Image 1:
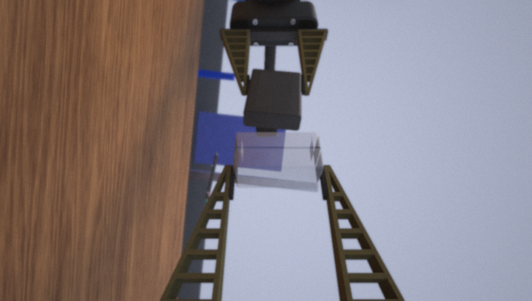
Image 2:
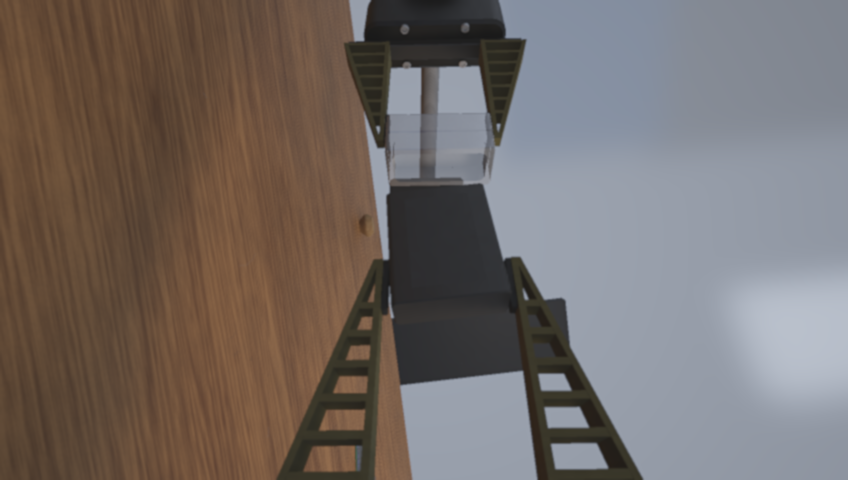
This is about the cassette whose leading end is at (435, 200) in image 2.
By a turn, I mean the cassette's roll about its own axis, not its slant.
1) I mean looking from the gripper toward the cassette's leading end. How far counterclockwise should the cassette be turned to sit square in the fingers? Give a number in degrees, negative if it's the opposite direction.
-3
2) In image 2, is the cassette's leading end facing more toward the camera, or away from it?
away
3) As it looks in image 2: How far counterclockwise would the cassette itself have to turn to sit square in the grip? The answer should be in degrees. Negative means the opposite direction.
-3
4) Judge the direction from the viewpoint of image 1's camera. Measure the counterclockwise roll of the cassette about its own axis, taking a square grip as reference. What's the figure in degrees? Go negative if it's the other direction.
-3
